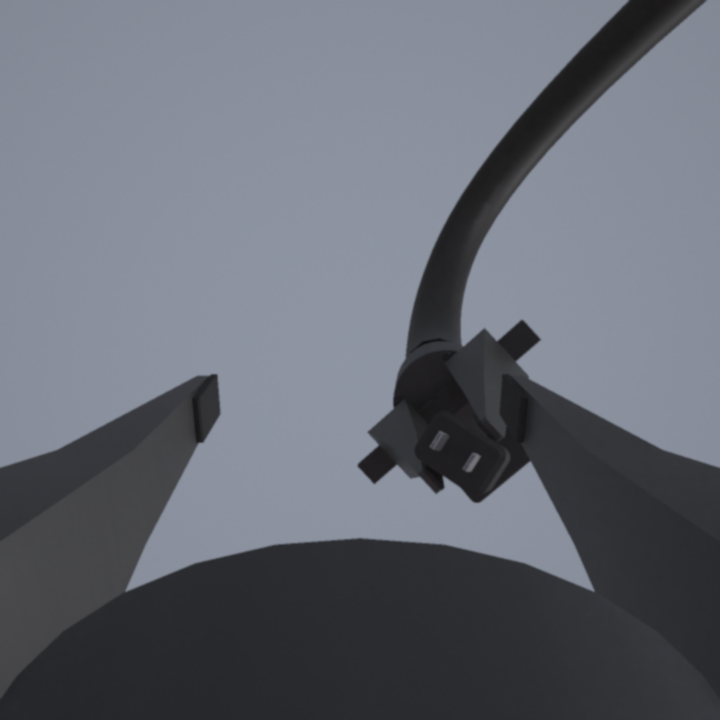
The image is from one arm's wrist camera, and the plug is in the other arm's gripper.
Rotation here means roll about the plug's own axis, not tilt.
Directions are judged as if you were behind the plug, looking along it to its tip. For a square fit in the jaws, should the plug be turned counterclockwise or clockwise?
counterclockwise

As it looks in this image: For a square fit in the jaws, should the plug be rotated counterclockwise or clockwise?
clockwise

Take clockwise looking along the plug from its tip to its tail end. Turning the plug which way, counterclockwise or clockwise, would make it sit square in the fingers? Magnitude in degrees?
clockwise, 17.1°
